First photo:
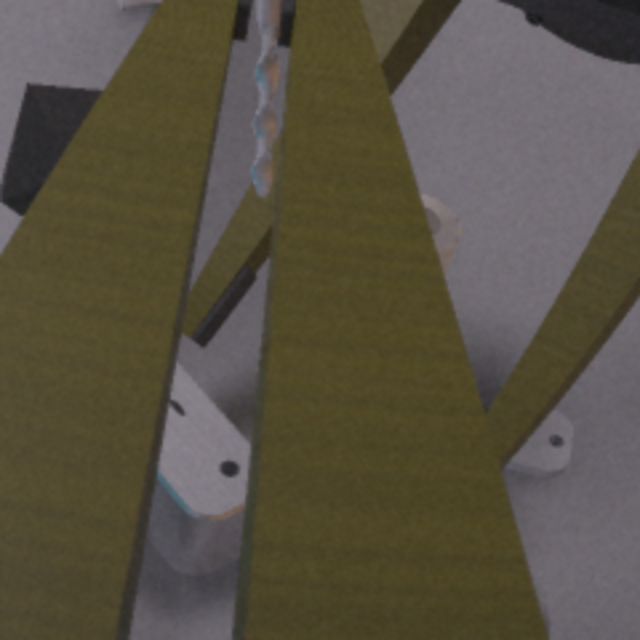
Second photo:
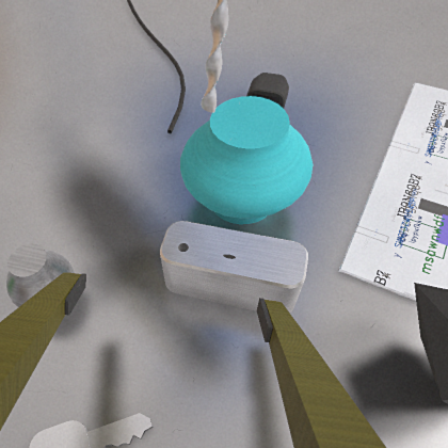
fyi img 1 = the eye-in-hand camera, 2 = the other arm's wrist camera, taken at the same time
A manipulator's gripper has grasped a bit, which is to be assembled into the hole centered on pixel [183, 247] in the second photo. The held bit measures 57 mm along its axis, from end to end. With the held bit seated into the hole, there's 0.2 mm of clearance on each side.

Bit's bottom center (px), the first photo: (261,190)
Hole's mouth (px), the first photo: (229,468)
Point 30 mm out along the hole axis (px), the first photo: (255,376)
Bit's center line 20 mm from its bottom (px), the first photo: (266,87)
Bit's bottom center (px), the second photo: (208,109)
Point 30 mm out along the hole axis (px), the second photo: (178,195)
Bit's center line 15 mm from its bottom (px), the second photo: (215,48)
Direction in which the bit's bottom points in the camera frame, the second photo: [-0.06, 0.60, 0.80]
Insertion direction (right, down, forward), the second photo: [0.06, 0.54, 0.84]
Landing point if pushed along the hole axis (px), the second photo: (208,255)
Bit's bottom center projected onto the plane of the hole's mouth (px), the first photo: (205,430)

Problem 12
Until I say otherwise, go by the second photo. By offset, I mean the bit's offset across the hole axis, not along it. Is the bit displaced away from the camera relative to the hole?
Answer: No

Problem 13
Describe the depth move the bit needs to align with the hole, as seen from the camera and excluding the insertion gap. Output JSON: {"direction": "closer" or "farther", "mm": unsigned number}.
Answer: {"direction": "farther", "mm": 4}

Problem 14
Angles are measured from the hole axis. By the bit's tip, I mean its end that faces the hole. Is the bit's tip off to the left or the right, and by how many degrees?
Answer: The left, 7°

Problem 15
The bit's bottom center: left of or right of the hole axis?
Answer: Right

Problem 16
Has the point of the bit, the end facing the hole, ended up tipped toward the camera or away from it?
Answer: Toward the camera
